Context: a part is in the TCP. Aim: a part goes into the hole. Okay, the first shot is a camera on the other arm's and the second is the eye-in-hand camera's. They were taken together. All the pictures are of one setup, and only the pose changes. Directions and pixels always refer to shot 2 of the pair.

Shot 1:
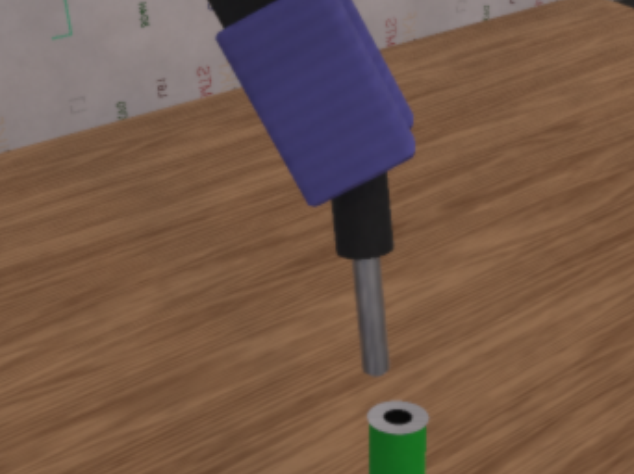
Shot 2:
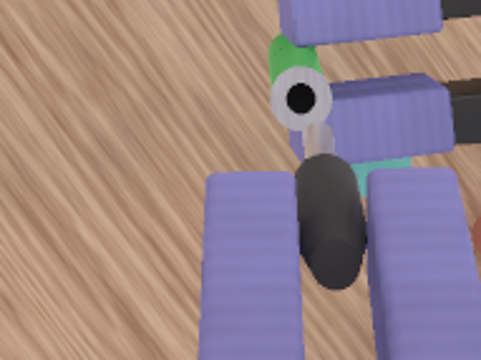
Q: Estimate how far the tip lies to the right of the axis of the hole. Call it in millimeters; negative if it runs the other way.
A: 1.9

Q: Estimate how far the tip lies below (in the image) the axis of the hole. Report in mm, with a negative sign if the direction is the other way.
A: 3.0
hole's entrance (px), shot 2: (301, 98)
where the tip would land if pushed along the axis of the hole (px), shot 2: (314, 120)

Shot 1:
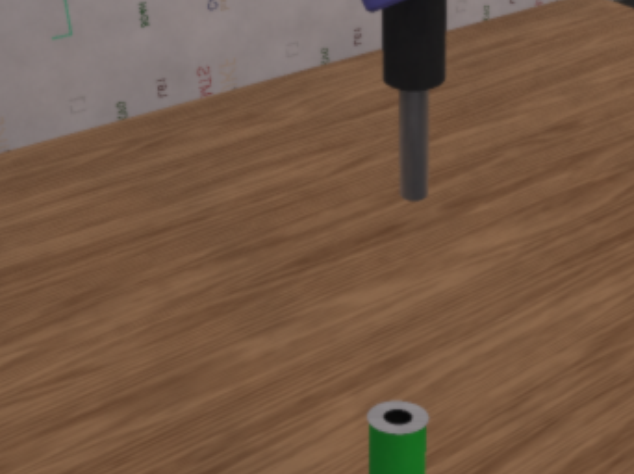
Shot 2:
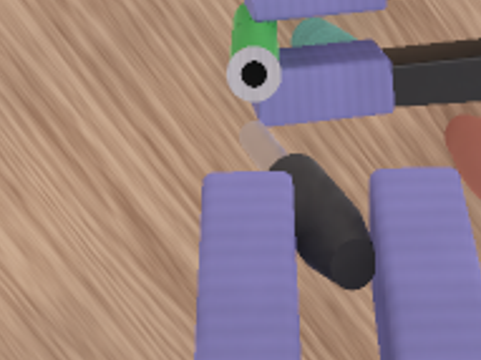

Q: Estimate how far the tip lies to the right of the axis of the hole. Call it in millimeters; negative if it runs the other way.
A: -0.1

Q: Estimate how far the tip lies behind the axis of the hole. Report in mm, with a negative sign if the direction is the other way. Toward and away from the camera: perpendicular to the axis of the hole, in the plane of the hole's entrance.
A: -1.9
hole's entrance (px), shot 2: (254, 74)
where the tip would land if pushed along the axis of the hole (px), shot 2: (253, 62)

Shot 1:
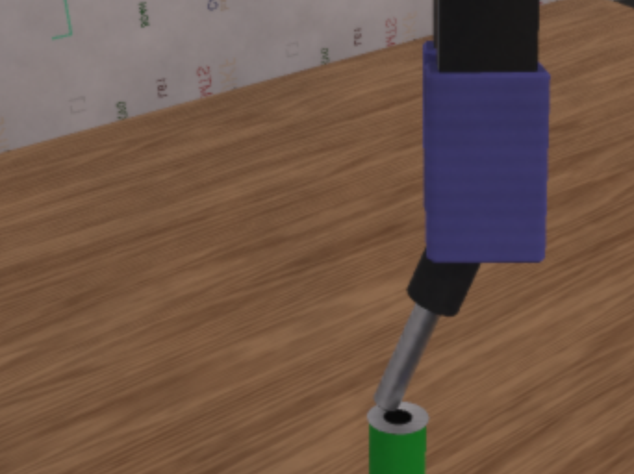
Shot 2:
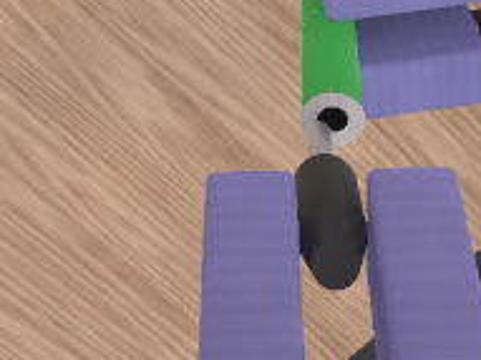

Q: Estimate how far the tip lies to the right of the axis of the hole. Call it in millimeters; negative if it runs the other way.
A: -2.1

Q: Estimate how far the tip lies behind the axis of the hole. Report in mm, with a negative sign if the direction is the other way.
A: 1.9
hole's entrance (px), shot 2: (332, 119)
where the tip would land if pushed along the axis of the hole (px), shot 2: (317, 131)

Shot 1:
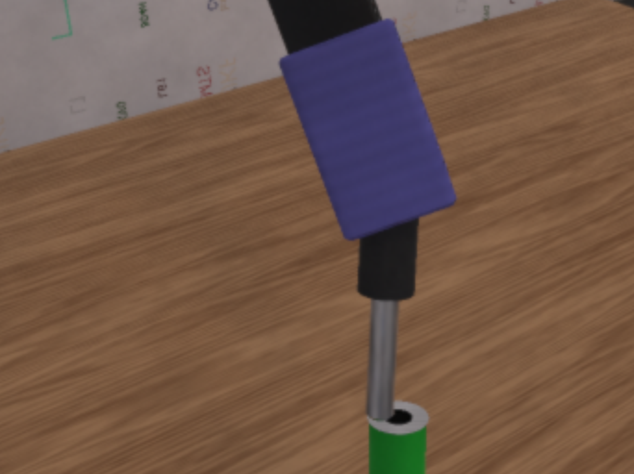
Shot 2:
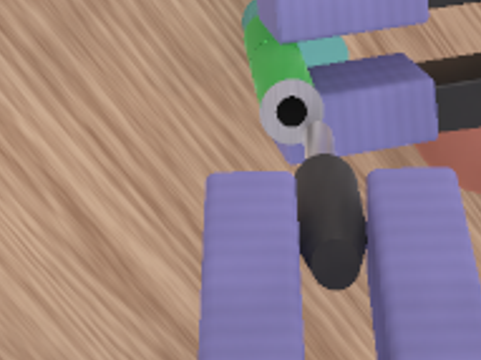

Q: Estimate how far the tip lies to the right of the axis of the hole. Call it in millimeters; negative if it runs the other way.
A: 2.3

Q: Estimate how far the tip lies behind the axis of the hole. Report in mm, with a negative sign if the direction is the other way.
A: 3.5
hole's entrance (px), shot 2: (291, 111)
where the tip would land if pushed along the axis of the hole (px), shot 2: (315, 129)

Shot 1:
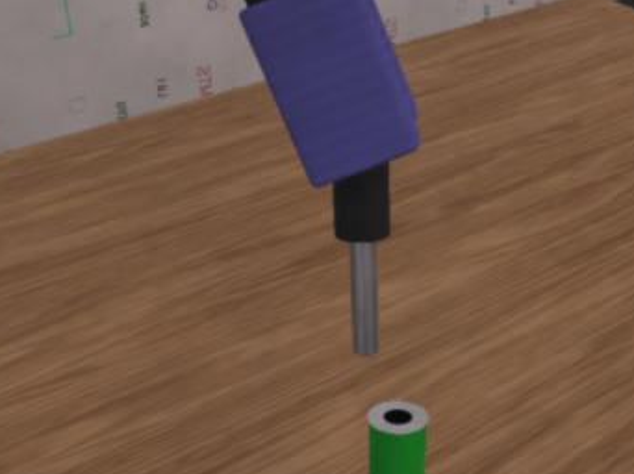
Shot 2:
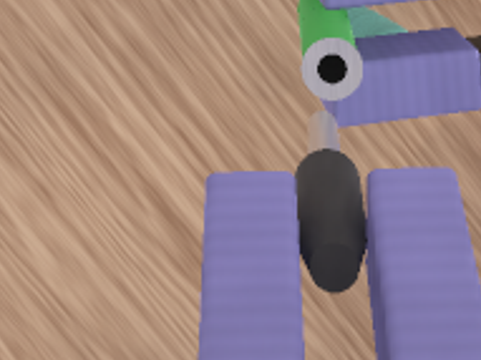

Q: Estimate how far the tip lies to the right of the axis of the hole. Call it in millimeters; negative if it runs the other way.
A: -2.6

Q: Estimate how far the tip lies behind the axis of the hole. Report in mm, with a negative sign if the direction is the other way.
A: 4.4
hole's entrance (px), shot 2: (332, 68)
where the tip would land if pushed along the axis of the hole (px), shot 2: (319, 102)
